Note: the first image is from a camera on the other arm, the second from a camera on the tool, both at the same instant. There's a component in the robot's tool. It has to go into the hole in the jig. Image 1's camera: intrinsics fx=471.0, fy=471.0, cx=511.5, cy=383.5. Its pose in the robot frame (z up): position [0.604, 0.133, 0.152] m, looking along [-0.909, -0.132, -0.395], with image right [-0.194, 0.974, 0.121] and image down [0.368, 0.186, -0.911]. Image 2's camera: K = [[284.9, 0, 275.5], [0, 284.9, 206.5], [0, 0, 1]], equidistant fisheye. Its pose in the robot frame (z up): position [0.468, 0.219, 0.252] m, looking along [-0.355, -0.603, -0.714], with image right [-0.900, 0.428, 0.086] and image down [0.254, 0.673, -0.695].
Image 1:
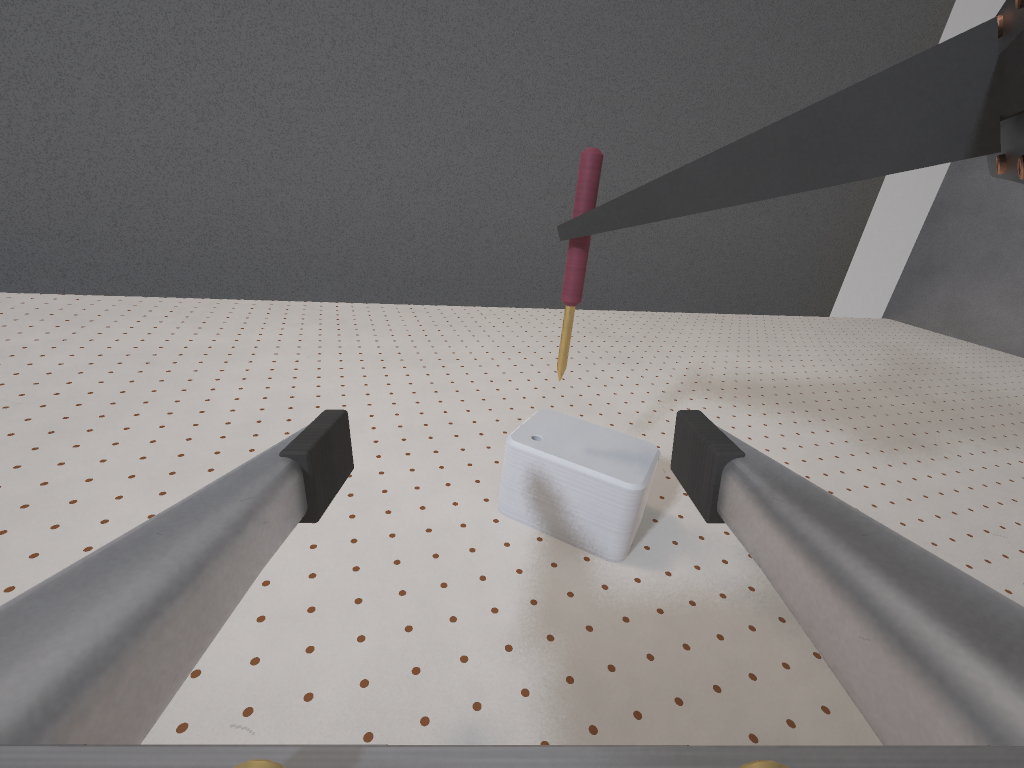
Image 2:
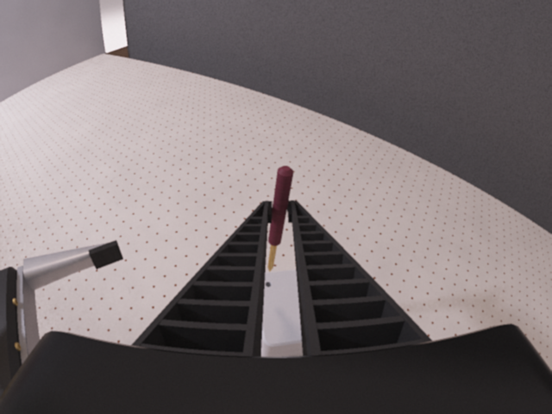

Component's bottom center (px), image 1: (559, 380)
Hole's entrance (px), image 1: (536, 437)
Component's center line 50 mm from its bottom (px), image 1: (576, 264)
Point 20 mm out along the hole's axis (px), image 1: (543, 399)
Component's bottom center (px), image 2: (269, 271)
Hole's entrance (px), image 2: (268, 284)
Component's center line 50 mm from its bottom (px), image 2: (277, 225)
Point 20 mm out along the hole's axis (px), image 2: (270, 272)
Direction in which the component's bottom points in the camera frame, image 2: [-0.10, 0.72, 0.68]
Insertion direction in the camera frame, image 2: [-0.09, 0.69, 0.71]
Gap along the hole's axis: 32 mm
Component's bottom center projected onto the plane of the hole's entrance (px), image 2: (267, 291)
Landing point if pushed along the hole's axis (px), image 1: (548, 444)

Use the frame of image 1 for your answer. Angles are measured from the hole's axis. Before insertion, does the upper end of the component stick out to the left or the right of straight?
left

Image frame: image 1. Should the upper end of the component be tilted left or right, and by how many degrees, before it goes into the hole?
Right, 2 degrees

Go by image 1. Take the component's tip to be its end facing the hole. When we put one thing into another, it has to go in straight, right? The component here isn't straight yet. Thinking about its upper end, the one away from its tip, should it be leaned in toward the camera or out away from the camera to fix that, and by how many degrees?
In toward the camera, 2 degrees.

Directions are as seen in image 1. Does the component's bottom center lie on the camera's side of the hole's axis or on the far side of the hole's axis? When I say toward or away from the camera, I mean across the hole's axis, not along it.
Camera's side

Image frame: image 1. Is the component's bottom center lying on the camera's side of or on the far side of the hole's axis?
Camera's side

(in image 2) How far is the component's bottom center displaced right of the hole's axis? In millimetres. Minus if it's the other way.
0

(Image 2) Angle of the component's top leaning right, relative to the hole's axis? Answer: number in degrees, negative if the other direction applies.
+1

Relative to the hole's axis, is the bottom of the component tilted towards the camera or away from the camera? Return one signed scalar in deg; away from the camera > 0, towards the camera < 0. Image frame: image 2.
-3

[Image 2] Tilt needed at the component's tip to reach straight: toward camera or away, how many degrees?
Away, 3°
